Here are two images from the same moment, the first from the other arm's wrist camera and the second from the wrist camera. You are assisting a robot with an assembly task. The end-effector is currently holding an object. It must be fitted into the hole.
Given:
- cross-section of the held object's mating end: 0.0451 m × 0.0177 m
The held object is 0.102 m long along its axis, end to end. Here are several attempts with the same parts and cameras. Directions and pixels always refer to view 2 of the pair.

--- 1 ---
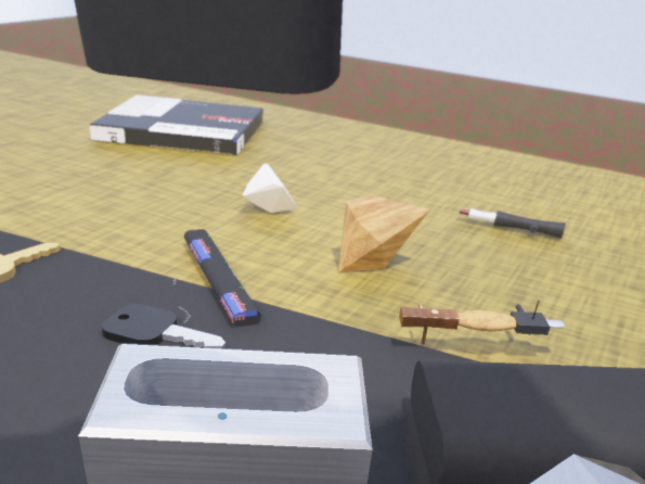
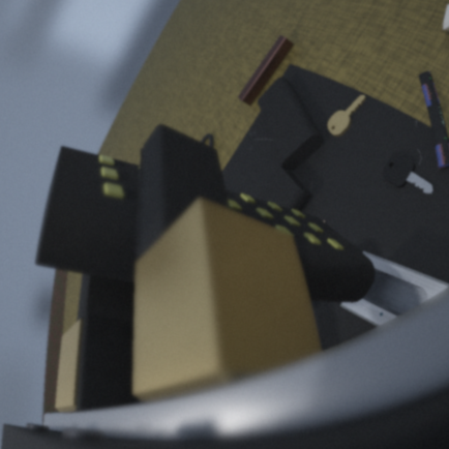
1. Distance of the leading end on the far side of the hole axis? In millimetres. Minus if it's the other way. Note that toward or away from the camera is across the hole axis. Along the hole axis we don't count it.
+2

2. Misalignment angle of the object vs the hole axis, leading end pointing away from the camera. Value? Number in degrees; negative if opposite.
-2.9
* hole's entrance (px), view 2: (390, 293)
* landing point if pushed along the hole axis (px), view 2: (391, 281)

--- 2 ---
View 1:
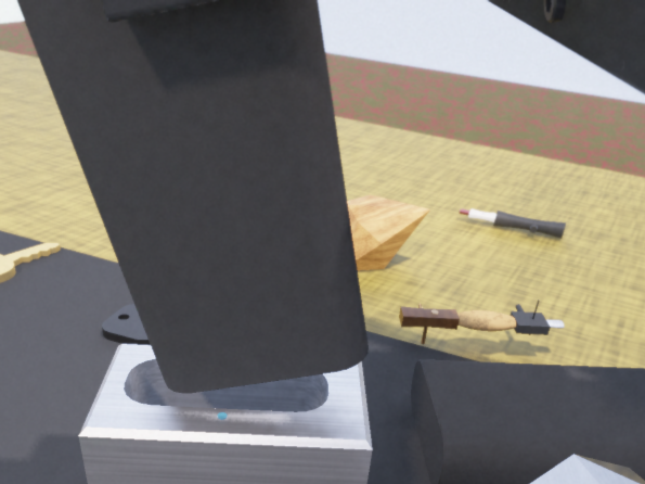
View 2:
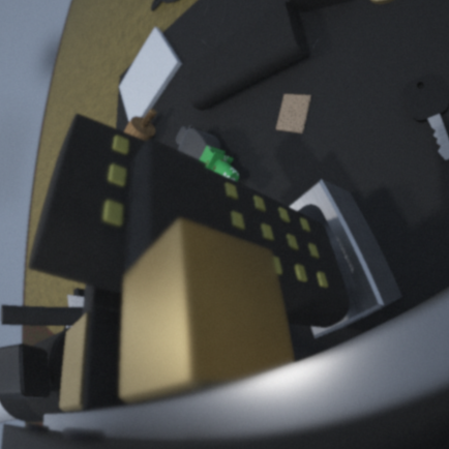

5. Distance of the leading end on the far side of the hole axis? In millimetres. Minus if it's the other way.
-4

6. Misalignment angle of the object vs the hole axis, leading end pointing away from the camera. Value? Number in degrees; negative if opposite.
-8.0
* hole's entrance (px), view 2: (321, 253)
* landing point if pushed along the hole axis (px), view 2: (328, 271)
